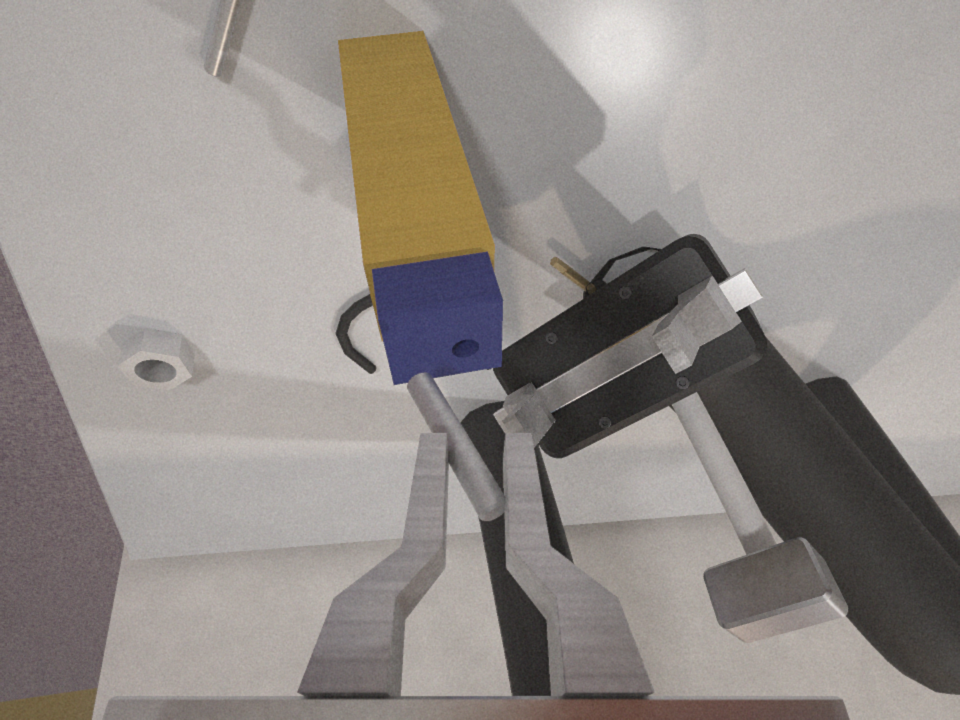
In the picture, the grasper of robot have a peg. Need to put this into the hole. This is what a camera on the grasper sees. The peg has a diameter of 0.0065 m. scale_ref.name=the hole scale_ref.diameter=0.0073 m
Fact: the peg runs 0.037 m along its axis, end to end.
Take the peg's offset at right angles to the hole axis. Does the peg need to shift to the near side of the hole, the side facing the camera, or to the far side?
far
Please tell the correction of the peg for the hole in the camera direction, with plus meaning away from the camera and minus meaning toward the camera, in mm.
+7.4 mm
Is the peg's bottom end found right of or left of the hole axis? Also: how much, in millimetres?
12.9 mm left
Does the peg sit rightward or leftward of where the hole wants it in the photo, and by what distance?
Leftward, 12.9 mm
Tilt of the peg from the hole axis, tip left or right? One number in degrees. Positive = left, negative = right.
+17
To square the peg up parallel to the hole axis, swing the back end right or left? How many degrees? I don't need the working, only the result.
17 degrees left
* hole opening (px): (465, 348)
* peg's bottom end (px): (418, 380)
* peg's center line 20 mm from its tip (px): (456, 446)
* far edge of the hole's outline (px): (466, 357)
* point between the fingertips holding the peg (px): (475, 448)
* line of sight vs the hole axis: 52 degrees
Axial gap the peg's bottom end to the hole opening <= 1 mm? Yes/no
no
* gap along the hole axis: 12.4 mm
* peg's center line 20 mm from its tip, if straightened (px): (431, 455)
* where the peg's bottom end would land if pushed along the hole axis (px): (411, 340)
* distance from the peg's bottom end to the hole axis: 14.9 mm
